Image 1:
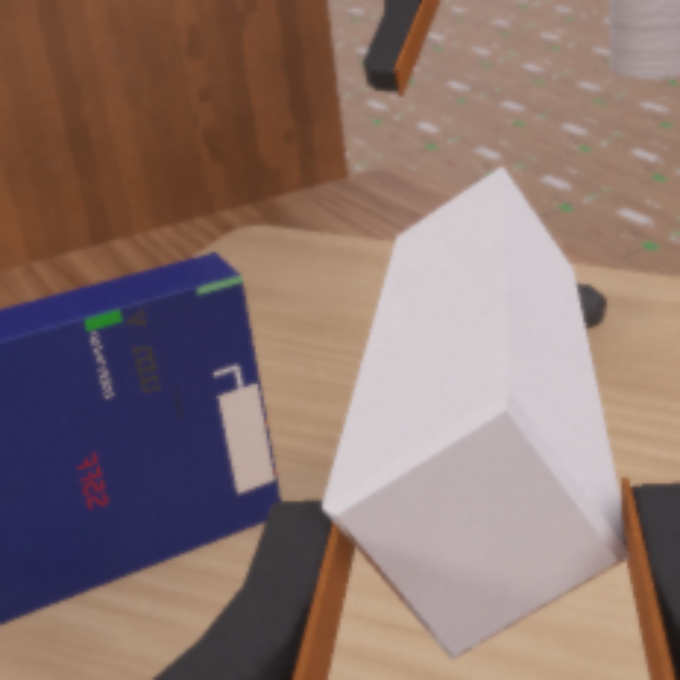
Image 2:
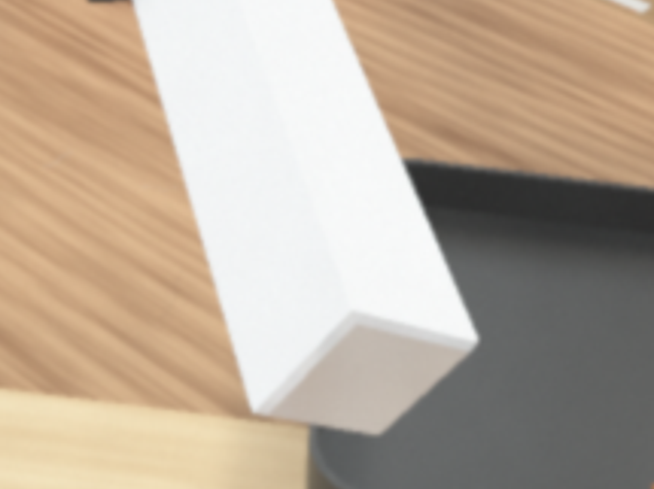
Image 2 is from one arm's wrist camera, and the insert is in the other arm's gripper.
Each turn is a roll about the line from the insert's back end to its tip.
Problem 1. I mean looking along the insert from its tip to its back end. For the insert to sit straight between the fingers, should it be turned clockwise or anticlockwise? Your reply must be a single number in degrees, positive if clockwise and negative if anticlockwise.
-31

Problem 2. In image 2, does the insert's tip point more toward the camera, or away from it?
Toward

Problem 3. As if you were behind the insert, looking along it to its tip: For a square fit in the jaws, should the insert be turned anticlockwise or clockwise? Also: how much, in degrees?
31° clockwise
